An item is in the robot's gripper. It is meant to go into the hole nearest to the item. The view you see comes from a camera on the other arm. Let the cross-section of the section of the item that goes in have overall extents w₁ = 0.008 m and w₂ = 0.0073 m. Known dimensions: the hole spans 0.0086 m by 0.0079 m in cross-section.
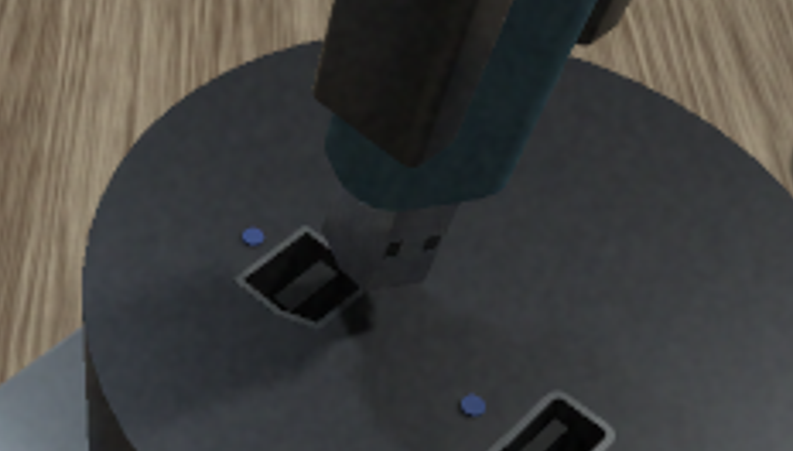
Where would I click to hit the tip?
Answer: (377, 256)

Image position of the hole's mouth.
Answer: (306, 279)

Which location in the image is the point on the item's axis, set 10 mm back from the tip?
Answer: (408, 178)

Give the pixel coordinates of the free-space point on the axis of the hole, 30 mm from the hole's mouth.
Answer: (352, 23)

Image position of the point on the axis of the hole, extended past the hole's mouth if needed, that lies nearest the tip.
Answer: (313, 244)

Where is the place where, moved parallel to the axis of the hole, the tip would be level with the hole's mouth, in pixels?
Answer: (368, 292)

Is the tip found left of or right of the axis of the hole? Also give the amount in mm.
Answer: 5.7 mm right

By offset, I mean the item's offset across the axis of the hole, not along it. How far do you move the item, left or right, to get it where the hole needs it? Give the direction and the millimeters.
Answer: 5.7 mm left

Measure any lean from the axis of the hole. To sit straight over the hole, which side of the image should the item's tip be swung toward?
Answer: Right

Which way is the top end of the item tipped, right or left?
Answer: It's tipped right.

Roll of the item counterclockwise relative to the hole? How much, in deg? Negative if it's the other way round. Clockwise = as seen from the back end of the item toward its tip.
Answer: -27

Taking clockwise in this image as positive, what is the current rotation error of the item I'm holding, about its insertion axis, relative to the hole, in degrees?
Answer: +27°
